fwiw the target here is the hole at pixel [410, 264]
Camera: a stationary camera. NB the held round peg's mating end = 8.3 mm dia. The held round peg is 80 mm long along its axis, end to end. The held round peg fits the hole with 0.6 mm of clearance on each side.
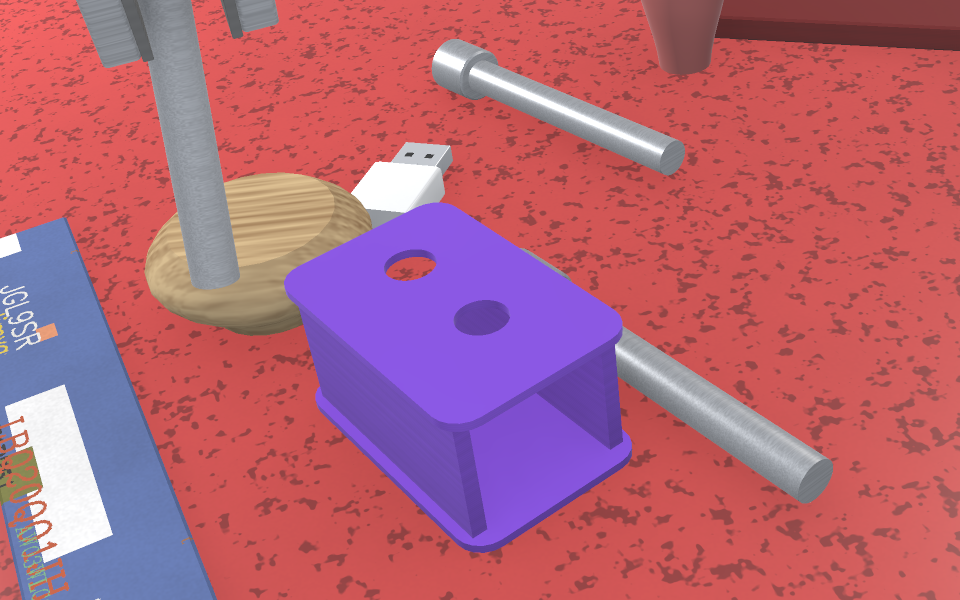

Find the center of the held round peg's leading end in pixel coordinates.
[215, 279]
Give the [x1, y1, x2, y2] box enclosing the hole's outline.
[384, 249, 436, 280]
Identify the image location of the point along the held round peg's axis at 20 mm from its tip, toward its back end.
[195, 169]
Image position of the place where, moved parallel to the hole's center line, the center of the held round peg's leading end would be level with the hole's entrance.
[226, 314]
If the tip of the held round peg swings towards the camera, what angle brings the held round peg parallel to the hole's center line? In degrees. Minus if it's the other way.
-11
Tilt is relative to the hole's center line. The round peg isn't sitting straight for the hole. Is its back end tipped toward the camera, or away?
Away
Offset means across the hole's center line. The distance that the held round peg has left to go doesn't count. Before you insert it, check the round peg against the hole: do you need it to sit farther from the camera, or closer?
Farther
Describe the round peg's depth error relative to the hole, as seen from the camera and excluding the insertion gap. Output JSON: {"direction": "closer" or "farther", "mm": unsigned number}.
{"direction": "closer", "mm": 1.0}
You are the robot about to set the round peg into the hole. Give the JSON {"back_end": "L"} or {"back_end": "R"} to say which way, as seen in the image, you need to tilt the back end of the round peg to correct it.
{"back_end": "L"}
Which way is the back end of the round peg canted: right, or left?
It's canted right.
